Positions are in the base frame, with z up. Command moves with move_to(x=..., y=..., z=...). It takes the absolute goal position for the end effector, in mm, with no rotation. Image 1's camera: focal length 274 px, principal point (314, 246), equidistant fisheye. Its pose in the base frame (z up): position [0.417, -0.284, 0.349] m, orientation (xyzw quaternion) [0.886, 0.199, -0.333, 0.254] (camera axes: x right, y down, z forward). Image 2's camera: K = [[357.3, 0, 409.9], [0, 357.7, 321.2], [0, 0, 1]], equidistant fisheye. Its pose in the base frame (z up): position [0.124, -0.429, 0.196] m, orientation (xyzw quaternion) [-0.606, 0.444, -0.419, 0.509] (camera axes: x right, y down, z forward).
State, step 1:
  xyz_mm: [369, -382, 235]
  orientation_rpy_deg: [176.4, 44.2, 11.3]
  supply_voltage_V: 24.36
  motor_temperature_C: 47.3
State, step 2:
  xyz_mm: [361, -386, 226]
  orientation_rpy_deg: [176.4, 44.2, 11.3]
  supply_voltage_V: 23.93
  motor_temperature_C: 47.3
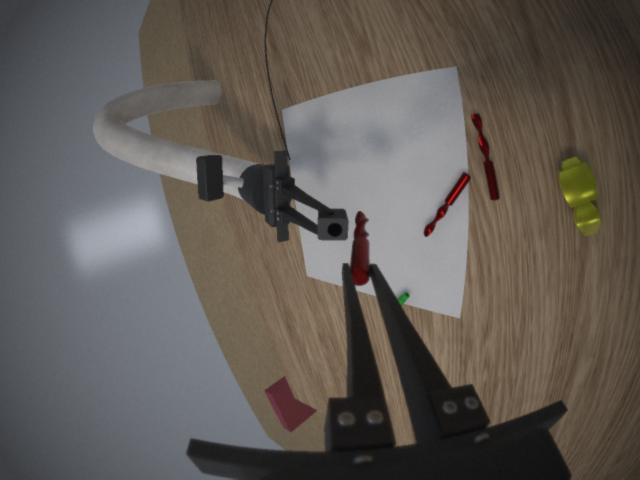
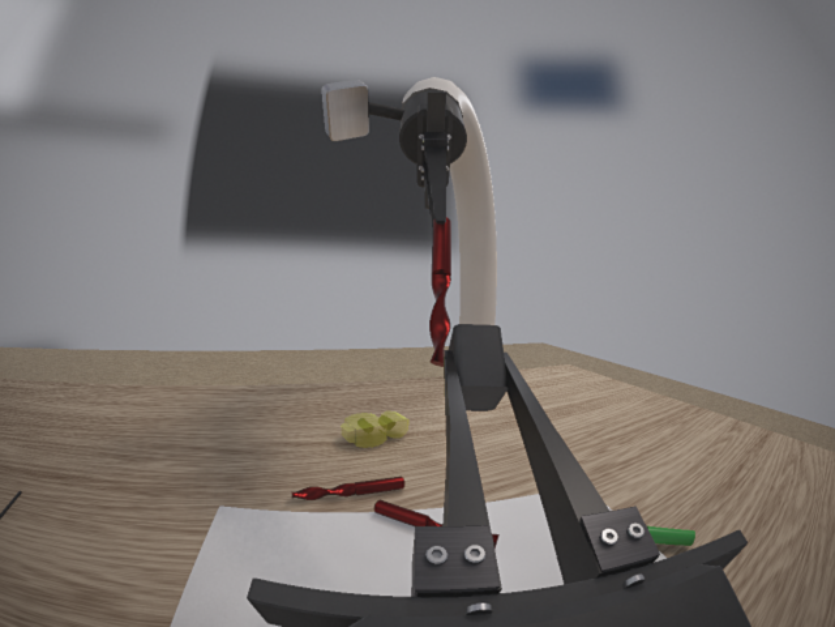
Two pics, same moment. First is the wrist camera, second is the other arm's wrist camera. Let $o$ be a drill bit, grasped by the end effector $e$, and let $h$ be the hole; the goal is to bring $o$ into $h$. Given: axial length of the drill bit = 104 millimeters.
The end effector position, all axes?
[361, -386, 226]
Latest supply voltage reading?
23.93 V
